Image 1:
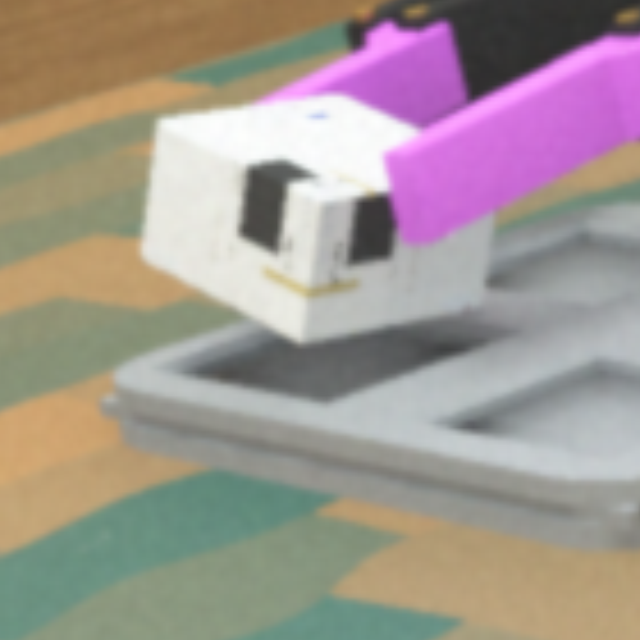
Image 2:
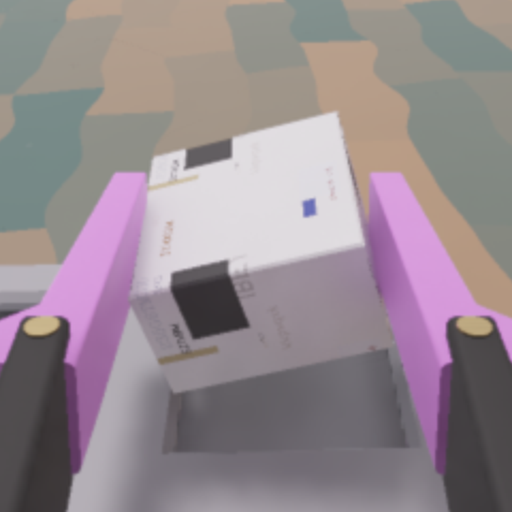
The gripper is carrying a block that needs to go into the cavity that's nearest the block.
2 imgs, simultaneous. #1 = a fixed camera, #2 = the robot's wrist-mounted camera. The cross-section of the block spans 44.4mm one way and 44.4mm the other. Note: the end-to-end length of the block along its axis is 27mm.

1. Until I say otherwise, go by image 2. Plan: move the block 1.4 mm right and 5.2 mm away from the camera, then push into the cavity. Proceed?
No. That move goes the wrong way. Tilt the block's back end 14° right and 7° away from the camera, pivoting on its bottom. Shift the block 1.4 mm right and 5.2 mm toward the camera. Then slide it straight in.
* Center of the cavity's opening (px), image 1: [335, 350]
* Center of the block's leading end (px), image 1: [310, 284]
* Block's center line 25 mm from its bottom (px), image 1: [328, 154]
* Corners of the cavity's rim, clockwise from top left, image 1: [163, 367], [343, 305], [509, 332], [326, 399]
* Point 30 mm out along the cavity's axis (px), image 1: [316, 191]
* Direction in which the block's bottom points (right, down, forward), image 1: [-0.13, 0.96, 0.24]
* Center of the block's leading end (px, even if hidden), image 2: [278, 288]
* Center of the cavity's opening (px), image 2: [286, 356]
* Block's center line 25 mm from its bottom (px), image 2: [246, 201]
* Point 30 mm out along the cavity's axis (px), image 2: [283, 240]
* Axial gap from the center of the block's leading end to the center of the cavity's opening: 14.0 mm
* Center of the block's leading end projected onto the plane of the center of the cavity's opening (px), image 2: [279, 339]
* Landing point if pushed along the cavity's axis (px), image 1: [319, 358]
